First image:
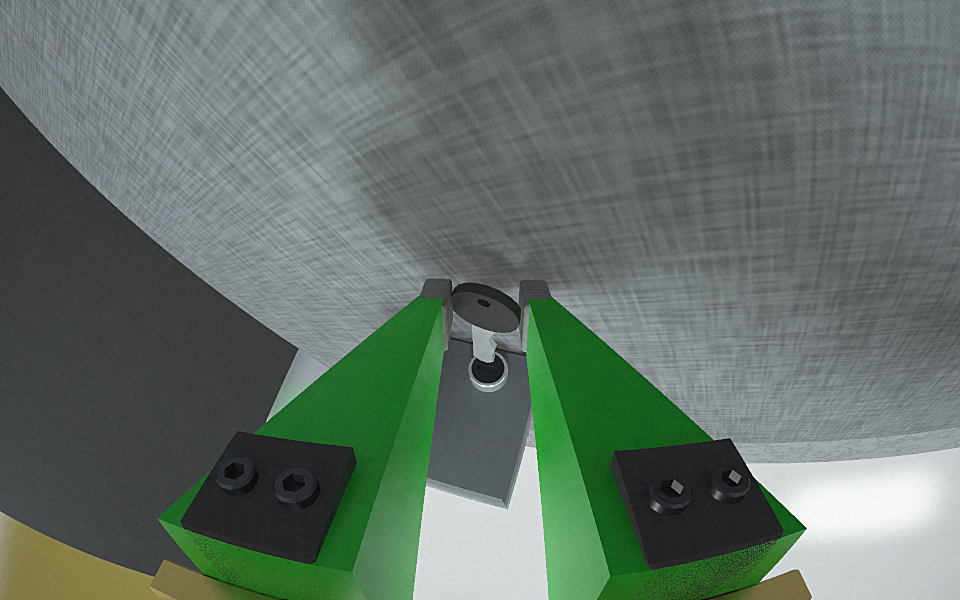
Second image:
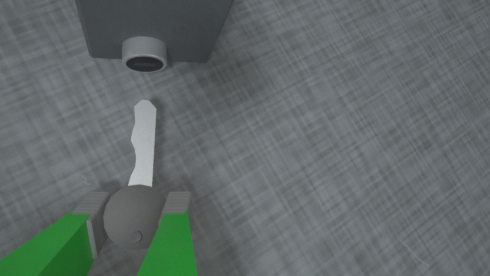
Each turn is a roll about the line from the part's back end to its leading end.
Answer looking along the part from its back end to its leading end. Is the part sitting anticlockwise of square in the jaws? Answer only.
no

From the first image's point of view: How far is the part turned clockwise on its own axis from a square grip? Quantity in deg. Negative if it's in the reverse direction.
19

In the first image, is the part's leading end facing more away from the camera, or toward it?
away

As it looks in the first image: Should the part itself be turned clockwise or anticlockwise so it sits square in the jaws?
anticlockwise
